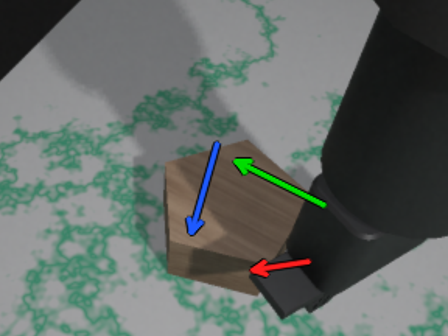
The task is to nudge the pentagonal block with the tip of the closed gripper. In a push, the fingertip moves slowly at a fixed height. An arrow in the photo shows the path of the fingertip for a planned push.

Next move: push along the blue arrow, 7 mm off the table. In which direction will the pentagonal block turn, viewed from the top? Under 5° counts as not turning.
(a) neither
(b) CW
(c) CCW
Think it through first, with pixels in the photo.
The push goes from [217, 143] to [191, 232].
In the photo, it goes mostly down.
The center of mass is at [228, 216]. Projected to the push's height, it's at [226, 227].
The push's line passes left of the center of mass.
Pushing down, left of the center of mass, turns it counterclockwise.
Answer: c
